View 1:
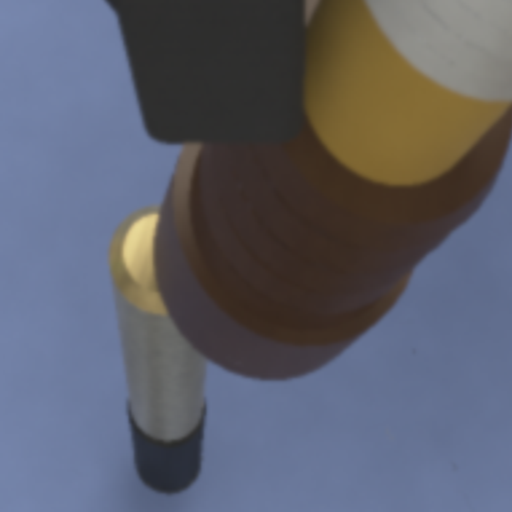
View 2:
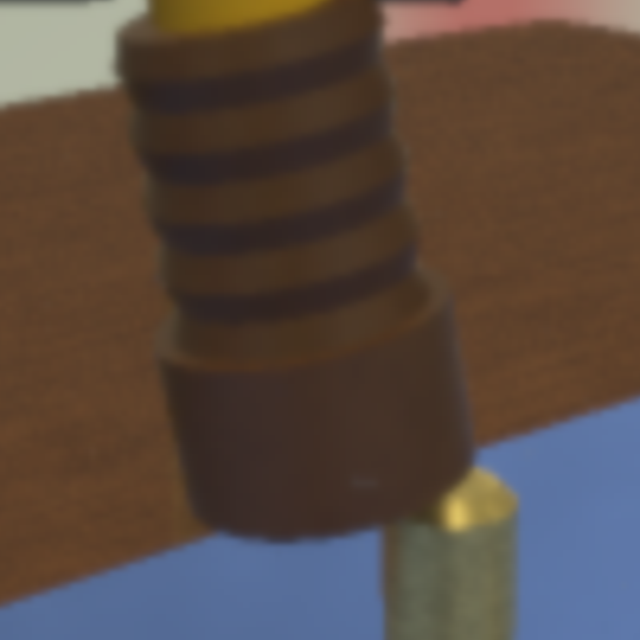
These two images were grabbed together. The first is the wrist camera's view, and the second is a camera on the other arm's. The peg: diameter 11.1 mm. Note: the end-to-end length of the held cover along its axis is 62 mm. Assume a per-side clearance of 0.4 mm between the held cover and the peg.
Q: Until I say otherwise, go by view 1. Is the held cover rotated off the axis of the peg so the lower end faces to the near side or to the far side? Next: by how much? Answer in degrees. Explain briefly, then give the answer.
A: Lower end at (265, 264)
30 mm back along its center line: (358, 131)
If it were straight, that would be at (299, 100)
The difference has a component of 18.4 px to the near side
At about 13.86 px/mm, that's 18.4 / 13.86 = 1.3 mm
Its top leans asin(1.3 / 30) = 2° that way, so its lower end points to the far side
So: Far side, 2°
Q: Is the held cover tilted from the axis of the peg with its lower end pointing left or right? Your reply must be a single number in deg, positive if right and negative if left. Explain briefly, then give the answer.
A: Lower end at (265, 264)
30 mm back along its center line: (358, 131)
If it were straight, that would be at (299, 100)
The difference has a component of 62.4 px right
At about 13.55 px/mm, that's 62.4 / 13.55 = 4.6 mm
Its top leans asin(4.6 / 30) = 9° that way, so its lower end points left
So: -9
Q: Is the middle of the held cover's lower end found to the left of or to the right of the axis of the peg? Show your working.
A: Lower end at (265, 264), peg at (162, 253)
Gap along the axis ≈ 2.4 mm
Pushed straight on, it lands at (263, 274)
Its miss has a component of 101.9 px right
Scale that way ≈ 9.86 px/mm
Offset = 101.9 / 9.86 = 10.3 mm
So: Right
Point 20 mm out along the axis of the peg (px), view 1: (160, 154)
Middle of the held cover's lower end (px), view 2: (332, 477)
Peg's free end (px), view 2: (449, 482)
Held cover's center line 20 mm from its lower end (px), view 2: (285, 234)
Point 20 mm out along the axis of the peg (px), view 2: (450, 241)
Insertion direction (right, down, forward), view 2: [0.00, 0.91, 0.42]
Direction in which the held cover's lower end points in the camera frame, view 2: [0.15, 0.88, 0.45]
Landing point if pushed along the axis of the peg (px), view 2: (333, 505)
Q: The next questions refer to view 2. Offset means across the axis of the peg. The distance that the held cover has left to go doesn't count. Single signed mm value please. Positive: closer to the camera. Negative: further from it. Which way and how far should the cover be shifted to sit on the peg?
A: -4.7
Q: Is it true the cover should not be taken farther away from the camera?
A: No
